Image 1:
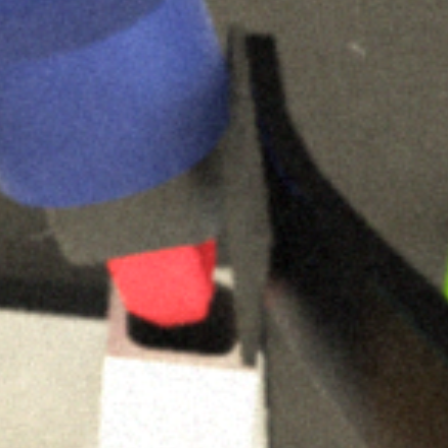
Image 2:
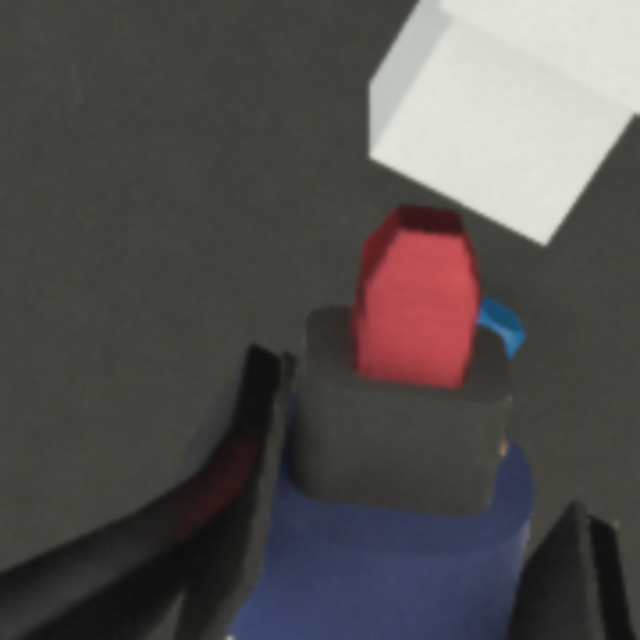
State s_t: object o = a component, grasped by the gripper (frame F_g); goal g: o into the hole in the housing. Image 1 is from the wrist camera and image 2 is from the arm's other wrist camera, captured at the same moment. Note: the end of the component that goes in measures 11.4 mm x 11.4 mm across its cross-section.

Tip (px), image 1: (182, 305)
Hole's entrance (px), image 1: (181, 313)
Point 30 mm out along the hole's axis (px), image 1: (197, 123)
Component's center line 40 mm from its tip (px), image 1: (80, 43)
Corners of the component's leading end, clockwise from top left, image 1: (160, 292), (206, 284), (205, 318), (158, 326)
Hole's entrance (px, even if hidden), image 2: (453, 161)
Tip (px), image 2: (430, 220)
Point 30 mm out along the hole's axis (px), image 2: (308, 390)
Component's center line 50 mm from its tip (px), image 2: (360, 626)
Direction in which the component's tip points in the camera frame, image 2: [0.11, -0.90, -0.42]
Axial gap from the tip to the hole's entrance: 5.1 mm
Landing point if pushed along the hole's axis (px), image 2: (456, 178)
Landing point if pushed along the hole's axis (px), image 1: (180, 336)
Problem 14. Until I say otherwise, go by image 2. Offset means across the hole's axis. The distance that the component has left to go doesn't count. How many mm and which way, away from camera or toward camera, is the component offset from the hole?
3.9 mm toward the camera.
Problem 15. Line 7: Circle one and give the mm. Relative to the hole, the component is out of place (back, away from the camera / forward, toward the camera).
Forward, toward the camera, 3.9 mm
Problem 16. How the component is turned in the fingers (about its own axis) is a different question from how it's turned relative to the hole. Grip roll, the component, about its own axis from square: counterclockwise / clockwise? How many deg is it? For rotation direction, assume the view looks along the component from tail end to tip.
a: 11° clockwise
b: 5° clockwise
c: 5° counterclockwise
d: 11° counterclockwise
b
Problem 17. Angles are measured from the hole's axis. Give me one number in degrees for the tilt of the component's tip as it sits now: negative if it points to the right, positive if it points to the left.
+20°
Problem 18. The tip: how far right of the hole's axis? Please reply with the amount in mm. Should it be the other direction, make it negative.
+1.1
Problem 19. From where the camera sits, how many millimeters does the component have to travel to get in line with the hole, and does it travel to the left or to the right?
1.1 mm, to the left
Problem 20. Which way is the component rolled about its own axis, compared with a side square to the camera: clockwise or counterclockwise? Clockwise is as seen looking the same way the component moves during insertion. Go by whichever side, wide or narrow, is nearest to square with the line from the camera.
Clockwise
